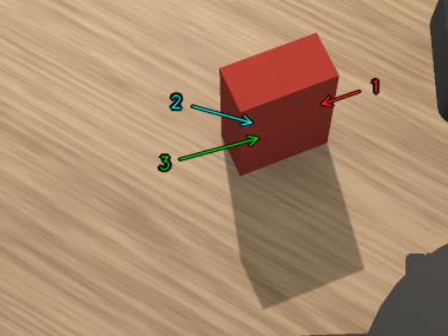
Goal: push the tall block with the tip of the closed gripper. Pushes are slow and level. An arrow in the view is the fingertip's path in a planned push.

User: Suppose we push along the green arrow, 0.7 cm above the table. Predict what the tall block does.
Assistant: It slides along with almost no turn.
